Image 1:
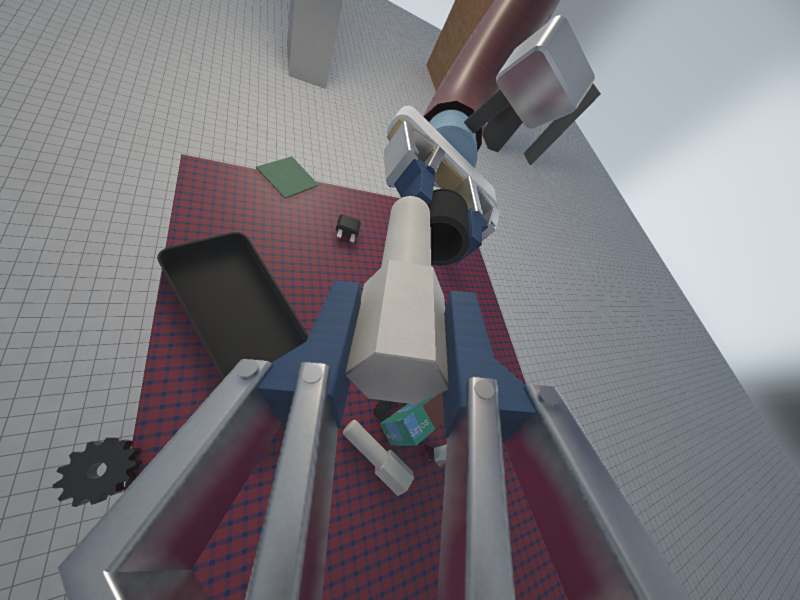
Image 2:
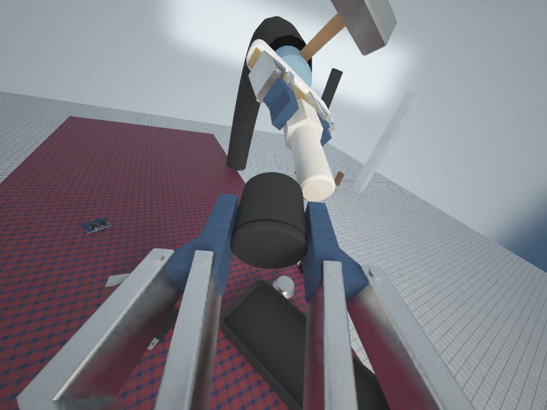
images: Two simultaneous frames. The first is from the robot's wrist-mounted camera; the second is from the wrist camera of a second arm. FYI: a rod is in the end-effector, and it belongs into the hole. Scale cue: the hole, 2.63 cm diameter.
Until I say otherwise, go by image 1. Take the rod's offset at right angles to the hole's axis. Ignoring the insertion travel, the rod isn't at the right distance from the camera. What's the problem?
It's too close to the camera.

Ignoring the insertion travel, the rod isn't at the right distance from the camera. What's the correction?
Move it farther from the camera.

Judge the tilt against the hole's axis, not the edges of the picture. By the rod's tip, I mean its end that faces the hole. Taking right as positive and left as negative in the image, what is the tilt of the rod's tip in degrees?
-5°

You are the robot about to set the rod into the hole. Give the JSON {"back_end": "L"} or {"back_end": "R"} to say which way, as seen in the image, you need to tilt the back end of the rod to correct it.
{"back_end": "L"}

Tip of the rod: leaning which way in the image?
Left

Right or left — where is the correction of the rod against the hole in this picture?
Right

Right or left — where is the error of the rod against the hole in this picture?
Left
